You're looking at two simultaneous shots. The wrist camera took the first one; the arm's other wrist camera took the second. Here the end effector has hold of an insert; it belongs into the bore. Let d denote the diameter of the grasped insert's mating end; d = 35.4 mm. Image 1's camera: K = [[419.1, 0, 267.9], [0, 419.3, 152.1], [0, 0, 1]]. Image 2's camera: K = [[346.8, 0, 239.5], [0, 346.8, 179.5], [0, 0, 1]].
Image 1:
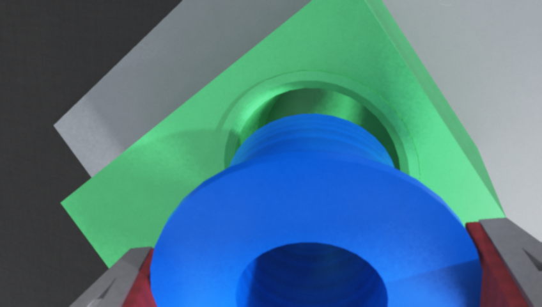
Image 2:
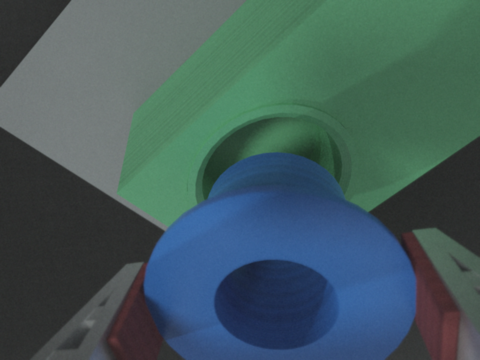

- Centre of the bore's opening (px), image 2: (275, 186)
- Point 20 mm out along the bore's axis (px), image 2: (295, 236)
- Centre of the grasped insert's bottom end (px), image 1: (310, 192)

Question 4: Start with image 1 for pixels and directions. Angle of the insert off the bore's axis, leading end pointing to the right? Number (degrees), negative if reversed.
-13.7

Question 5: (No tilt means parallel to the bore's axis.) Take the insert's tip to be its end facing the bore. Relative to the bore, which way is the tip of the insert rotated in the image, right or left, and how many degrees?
Left, 13.7 degrees

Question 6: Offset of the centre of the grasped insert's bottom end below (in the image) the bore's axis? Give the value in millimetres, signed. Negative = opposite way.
-0.7

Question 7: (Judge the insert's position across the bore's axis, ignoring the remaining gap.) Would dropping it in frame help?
Yes
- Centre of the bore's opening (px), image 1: (310, 175)

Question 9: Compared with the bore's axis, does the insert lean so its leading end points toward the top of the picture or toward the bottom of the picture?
Up

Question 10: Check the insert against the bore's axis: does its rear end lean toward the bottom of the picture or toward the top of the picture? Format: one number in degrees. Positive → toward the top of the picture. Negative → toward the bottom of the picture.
-8.7
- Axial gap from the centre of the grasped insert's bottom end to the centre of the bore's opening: 11.3 mm
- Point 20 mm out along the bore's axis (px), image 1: (285, 211)
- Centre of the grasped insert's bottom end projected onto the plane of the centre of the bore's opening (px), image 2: (265, 190)
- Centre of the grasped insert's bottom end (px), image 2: (275, 216)
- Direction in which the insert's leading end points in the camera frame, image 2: [0.09, -0.46, 0.88]
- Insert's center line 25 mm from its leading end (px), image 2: (275, 289)
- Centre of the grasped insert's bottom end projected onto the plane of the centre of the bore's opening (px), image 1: (321, 173)
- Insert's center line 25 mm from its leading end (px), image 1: (310, 279)

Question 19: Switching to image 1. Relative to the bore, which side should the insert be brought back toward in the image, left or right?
Left

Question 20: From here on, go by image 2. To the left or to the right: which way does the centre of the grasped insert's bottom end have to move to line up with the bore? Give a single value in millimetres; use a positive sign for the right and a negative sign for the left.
2.9
